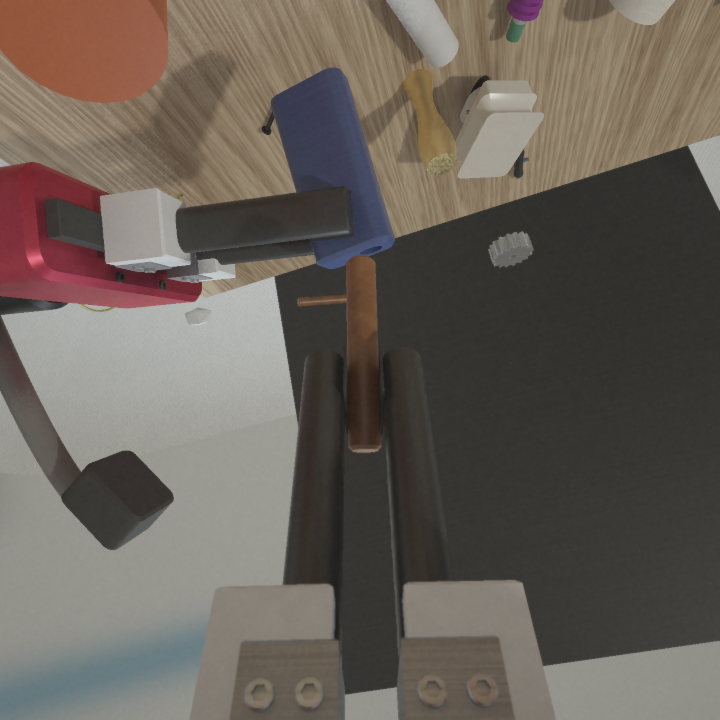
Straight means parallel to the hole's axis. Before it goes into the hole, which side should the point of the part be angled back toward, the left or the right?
It should be angled back toward the left.
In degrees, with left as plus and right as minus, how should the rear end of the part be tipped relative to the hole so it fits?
-13°
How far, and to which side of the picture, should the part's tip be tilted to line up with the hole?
13° to the left
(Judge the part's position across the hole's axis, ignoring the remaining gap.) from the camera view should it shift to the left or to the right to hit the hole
to the right
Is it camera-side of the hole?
Yes.
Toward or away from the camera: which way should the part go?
Away from the camera
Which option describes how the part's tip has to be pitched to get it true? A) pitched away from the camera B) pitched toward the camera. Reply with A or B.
B
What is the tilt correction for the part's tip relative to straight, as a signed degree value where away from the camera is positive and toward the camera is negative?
-17°
